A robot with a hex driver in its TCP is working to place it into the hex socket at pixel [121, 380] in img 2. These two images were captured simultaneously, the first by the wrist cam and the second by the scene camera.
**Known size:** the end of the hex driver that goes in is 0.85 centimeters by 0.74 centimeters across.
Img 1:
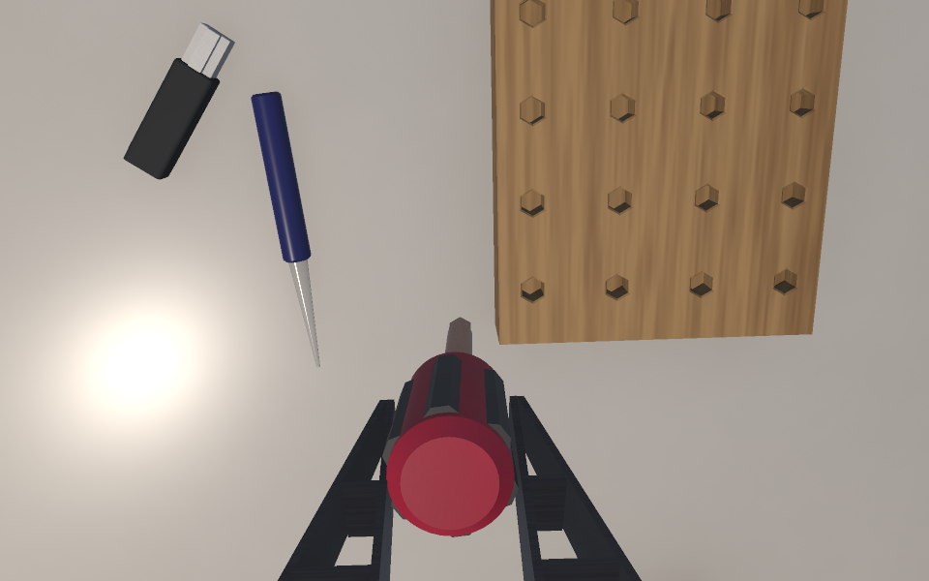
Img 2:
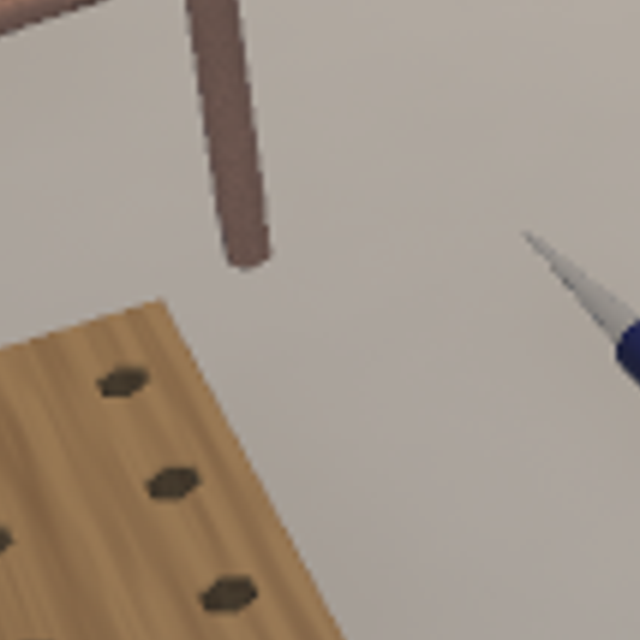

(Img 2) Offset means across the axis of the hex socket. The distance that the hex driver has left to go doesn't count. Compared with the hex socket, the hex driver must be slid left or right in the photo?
Left
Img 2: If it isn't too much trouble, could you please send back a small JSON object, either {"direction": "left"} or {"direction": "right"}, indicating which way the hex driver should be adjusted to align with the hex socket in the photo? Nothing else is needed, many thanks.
{"direction": "left"}
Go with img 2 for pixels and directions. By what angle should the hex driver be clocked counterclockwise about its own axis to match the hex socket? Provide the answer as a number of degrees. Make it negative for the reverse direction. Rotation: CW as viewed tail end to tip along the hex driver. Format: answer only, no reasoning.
0
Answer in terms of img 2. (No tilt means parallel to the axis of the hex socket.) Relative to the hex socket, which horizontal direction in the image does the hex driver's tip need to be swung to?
Right
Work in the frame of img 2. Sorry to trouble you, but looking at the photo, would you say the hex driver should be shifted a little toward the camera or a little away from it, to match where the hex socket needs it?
toward
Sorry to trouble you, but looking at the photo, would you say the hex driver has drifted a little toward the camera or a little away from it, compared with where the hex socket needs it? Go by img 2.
away
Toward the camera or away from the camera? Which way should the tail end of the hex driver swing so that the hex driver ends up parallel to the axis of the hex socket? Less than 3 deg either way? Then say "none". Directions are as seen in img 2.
away
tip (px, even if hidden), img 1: (460, 328)
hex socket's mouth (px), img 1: (533, 290)
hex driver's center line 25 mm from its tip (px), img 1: (459, 346)
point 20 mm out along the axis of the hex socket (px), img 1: (540, 306)
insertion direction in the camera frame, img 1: [-0.02, -0.26, 0.96]
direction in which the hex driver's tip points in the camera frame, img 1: [0.02, -0.17, 0.98]
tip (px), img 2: (248, 257)
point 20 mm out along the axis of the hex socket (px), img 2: (98, 283)
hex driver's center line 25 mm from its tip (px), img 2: (231, 139)
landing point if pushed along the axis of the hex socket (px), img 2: (257, 302)
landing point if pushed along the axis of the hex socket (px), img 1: (459, 319)
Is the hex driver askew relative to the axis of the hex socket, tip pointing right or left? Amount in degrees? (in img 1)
1 deg right
